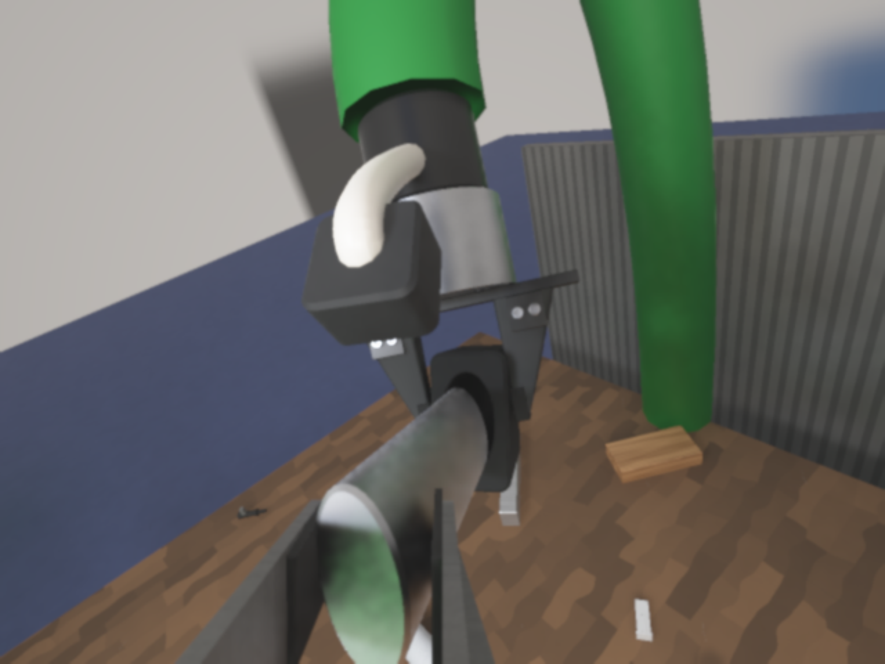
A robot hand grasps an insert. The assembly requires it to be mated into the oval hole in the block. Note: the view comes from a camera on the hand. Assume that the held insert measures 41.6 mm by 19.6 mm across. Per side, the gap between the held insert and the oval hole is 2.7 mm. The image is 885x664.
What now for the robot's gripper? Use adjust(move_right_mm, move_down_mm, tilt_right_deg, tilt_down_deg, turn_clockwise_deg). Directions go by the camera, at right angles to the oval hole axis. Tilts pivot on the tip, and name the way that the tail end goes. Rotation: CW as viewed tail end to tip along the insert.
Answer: adjust(0.2, -3.0, -1, -1, 10)
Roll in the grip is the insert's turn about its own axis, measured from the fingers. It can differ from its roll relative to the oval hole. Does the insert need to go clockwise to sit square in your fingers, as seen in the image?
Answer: Yes
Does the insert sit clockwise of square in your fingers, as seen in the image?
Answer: No
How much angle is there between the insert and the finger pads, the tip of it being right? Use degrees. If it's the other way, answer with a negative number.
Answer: 12.7
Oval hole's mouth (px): [467, 421]
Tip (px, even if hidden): [465, 430]
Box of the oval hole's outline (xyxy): [442, 373, 494, 470]
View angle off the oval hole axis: 16.2°
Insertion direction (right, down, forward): [0.23, -0.03, 0.97]
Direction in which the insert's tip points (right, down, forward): [0.22, -0.05, 0.97]
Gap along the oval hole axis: 6.0 mm
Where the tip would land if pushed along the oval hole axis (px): [467, 428]
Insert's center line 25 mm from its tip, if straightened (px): [453, 445]
